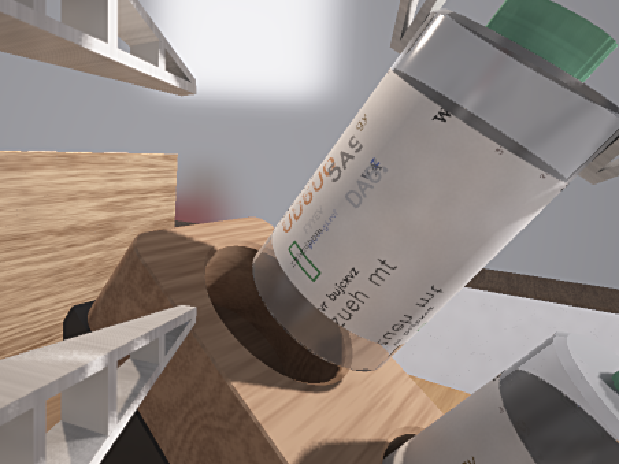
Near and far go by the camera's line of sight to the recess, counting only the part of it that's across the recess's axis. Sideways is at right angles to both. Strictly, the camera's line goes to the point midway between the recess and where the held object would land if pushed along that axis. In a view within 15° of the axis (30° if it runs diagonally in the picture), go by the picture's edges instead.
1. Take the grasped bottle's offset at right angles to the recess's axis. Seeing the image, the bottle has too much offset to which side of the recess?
The right

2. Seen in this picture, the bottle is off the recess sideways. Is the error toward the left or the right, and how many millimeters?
Toward the right, 9.9 mm

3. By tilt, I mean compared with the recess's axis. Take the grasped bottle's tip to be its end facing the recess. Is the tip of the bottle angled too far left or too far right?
Too far right

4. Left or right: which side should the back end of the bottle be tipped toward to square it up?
Right

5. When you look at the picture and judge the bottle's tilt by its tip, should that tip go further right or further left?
The tip should go further left.
